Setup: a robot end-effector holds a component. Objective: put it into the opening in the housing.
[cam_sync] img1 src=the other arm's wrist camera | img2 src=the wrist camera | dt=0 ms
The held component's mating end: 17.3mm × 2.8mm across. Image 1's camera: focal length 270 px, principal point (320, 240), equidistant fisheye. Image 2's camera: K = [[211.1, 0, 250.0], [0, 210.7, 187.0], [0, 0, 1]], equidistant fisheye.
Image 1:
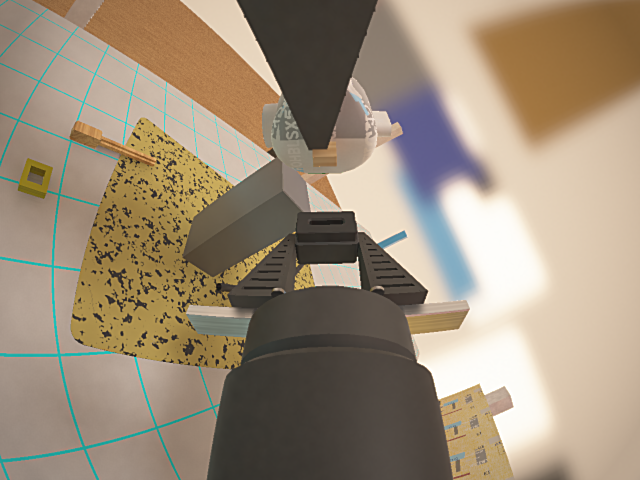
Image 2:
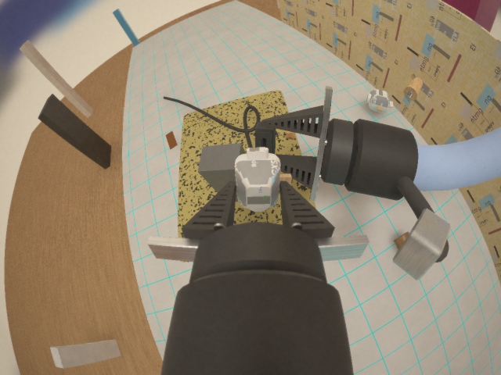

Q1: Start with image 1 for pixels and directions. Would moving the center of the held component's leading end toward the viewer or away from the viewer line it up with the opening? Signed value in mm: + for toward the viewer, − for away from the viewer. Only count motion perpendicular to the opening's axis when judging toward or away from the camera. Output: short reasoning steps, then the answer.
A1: Image 1: tip at (325, 171), opening at (326, 221)
Image 2: tip at (256, 162), opening at (264, 147)
Let g be the gap along the axis, d the offset away from image 1's camera, and s the offset to the right in image 1
s ≈ 0.0 mm
In image 1 it looks 22.7 mm out along the axis: 0.73 g + 0.68 d = 22.7
In image 2 it looks -3.0 mm across the axis (right is positive): -0.98 d - 0.2 s = -3.0
Solving: g = 28.2 mm, d = 3.1 mm
So: +3.1
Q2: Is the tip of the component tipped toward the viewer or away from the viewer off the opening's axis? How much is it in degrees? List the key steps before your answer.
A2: Tip at (325, 171)
10 mm back along its center line: (324, 154)
If it were straight, that would be at (324, 152)
The difference has a component of 1.8 px toward the viewer
At about 1.1 px/mm, that's 1.8 / 1.1 = 1.6 mm
Its back end leans asin(1.6 / 10) = 9° that way, so its tip points away from the viewer
So: 9° away
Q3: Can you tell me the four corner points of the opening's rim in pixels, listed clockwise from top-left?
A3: (309, 219), (343, 218), (343, 223), (309, 224)
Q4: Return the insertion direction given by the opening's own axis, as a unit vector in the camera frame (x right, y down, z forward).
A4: [0.03, 0.68, 0.73]
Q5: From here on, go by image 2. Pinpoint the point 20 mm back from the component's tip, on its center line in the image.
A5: (257, 175)
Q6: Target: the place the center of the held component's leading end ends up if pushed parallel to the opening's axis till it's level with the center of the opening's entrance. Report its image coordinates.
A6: (260, 147)
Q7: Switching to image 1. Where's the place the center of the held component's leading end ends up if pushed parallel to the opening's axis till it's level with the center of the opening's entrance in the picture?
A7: (326, 217)
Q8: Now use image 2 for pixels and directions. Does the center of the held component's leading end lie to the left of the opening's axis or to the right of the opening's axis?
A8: Left
